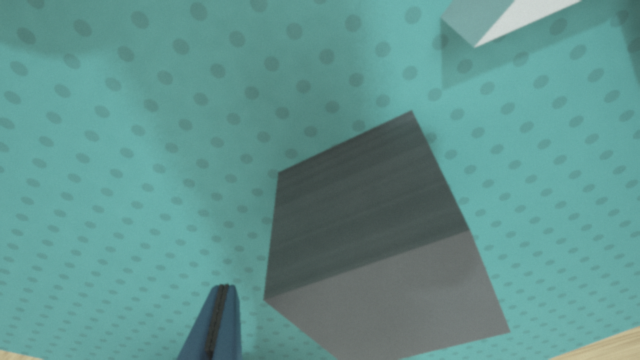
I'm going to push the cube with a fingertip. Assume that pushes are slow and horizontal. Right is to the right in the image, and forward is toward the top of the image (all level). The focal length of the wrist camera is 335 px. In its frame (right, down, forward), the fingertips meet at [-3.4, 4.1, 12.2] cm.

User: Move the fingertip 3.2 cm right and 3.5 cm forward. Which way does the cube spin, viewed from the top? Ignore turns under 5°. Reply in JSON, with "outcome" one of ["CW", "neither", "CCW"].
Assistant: {"outcome": "CW"}

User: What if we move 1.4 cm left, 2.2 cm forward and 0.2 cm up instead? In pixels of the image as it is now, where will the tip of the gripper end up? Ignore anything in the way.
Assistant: [168, 258]

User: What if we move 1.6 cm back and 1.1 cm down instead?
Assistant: [238, 288]

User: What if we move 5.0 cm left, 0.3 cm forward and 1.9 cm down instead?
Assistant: [108, 247]

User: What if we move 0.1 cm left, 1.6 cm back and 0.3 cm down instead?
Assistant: [232, 306]

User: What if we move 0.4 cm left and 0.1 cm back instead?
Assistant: [217, 292]
